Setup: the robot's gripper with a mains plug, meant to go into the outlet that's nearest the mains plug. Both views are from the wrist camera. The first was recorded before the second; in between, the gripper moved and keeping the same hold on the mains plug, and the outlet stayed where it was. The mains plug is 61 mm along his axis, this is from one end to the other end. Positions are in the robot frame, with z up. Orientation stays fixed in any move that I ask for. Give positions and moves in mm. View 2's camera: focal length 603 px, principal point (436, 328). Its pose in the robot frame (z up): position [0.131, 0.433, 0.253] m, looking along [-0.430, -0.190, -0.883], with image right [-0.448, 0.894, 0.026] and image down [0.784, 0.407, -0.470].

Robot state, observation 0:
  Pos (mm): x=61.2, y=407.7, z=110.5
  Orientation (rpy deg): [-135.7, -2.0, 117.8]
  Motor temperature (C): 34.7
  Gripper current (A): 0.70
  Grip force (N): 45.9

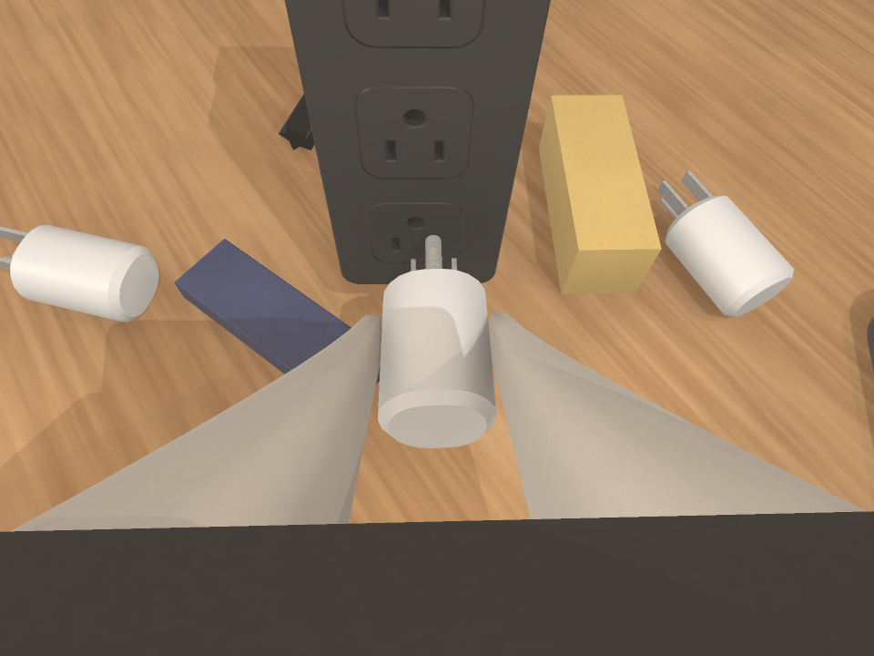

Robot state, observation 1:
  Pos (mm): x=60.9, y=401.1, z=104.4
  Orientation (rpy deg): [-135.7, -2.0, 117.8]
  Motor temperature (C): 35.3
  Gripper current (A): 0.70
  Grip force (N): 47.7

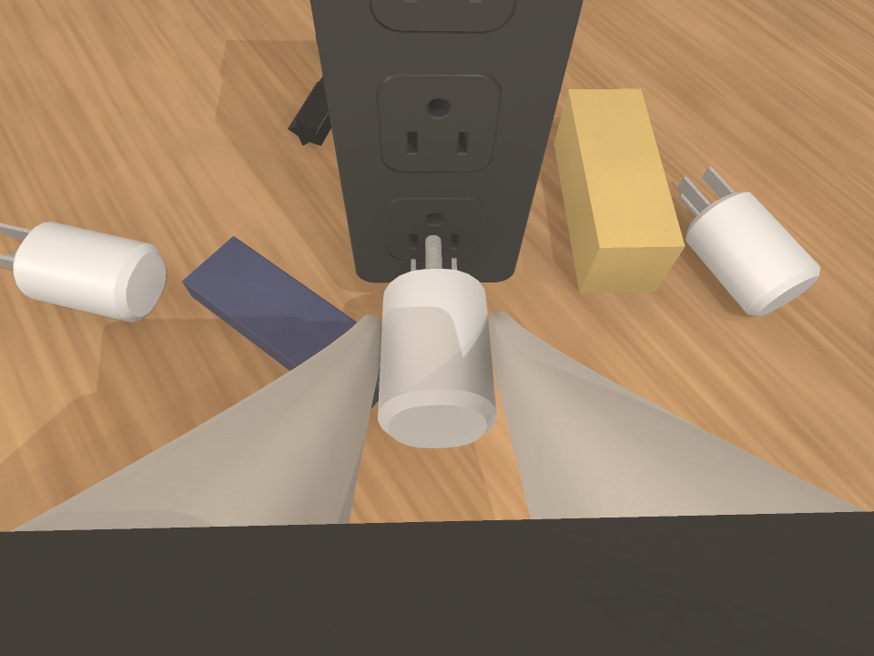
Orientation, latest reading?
[-135.7, -2.0, 117.8]
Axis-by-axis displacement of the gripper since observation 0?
x=-0.3, y=-6.6, z=-6.1
